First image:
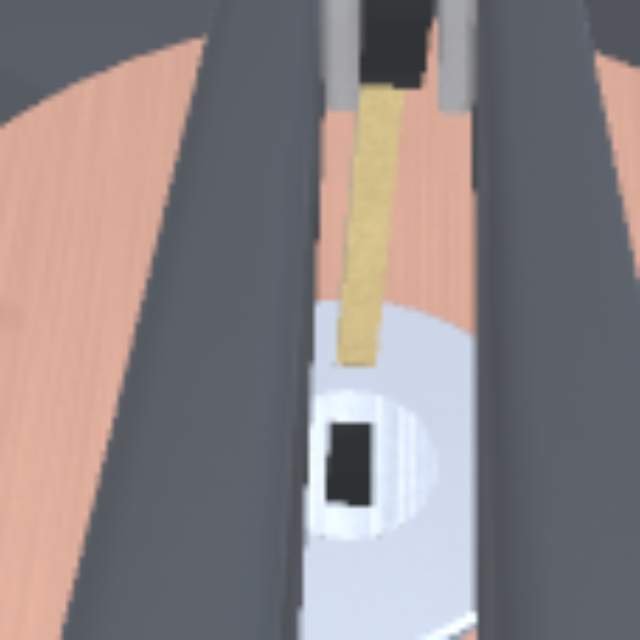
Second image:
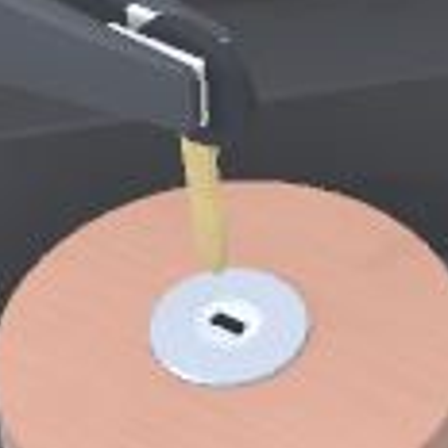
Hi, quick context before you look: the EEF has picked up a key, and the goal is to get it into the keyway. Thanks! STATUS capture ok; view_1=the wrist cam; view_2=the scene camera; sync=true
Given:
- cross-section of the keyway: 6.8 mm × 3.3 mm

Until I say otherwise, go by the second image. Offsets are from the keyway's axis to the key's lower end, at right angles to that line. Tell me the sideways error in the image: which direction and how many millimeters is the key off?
Left, 1 mm

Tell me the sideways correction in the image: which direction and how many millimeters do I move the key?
Right, 1 mm

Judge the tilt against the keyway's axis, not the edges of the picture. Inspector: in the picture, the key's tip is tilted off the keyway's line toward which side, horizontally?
Right

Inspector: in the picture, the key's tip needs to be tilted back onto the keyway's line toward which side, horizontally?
Left

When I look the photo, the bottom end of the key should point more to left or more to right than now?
left
